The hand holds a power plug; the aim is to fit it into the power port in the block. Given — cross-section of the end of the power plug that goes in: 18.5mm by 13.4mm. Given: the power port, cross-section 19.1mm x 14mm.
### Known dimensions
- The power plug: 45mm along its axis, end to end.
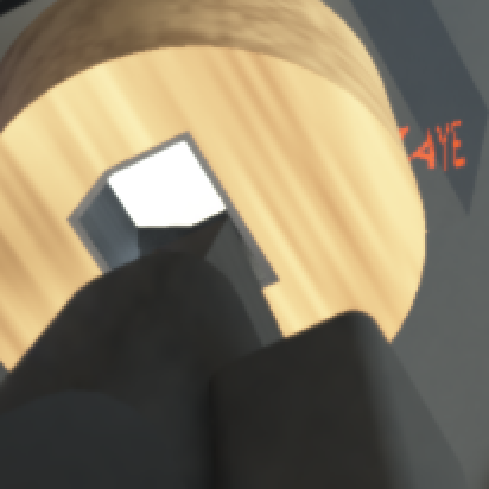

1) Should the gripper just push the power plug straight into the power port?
No. Tilt the power plug's back end 11 degrees to the right and 23 degrees away from the viewer, pivoting on its leading end. Move the power plug 3 mm to the left and 1 mm away from the viewer. Then push it straight in.
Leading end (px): (208, 337)
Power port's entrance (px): (167, 238)
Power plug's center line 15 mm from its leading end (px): (179, 400)
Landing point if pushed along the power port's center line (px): (200, 230)
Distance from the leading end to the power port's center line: 4 mm
